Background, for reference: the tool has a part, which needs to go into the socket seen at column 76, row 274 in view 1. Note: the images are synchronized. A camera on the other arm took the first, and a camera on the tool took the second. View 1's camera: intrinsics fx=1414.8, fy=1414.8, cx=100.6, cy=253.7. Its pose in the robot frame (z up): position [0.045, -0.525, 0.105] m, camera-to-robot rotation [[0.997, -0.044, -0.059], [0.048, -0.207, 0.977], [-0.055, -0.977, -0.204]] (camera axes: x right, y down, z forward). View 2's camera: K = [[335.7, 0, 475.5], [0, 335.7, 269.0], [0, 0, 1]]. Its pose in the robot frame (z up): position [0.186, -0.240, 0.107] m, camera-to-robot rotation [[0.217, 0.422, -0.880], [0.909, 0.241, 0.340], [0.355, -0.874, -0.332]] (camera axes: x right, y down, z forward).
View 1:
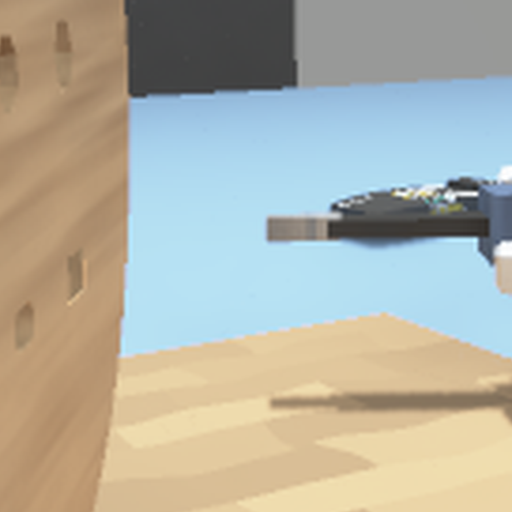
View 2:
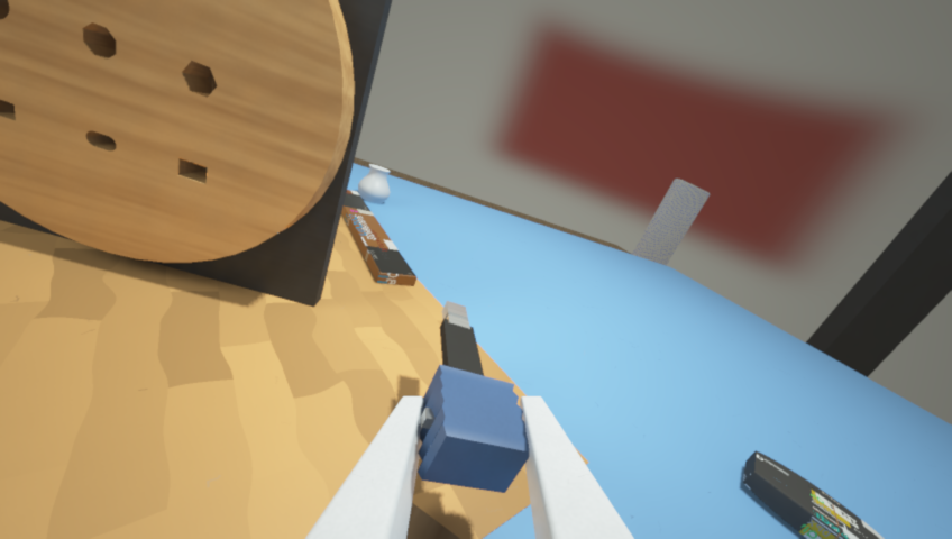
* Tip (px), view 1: (266, 228)
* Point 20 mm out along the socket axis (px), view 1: (202, 273)
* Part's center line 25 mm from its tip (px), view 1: (374, 225)
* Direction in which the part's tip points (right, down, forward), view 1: [-0.99, 0.02, 0.14]
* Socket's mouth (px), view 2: (192, 171)
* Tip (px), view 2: (453, 308)
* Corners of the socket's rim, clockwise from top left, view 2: (179, 158), (206, 167), (205, 183), (178, 174)
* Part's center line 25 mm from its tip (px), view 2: (459, 343)
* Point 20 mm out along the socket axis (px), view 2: (150, 177)
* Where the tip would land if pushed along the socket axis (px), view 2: (453, 289)
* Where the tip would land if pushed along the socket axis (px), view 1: (189, 229)

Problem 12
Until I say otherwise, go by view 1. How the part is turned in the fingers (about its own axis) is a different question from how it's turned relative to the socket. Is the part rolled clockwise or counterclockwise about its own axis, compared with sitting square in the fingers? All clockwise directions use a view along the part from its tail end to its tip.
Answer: Clockwise

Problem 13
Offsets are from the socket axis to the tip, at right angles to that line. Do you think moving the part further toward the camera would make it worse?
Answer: No

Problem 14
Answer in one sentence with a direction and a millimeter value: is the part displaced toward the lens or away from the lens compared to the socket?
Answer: It is displaced 116 mm away from the lens.

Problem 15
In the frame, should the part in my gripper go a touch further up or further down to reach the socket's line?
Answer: down

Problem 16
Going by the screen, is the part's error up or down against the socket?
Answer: The error is up on the screen.

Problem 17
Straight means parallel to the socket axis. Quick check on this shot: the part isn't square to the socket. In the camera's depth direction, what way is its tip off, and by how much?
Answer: Toward the camera, 5°

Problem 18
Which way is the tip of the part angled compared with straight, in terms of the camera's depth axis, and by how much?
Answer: Toward the camera, 5°

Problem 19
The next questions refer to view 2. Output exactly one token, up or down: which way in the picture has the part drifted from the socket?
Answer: down

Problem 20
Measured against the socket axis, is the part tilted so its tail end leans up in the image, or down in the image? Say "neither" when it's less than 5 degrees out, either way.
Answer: neither

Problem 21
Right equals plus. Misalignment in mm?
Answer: 102 mm

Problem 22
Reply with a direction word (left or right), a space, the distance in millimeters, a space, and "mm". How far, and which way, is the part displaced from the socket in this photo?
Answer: right 102 mm
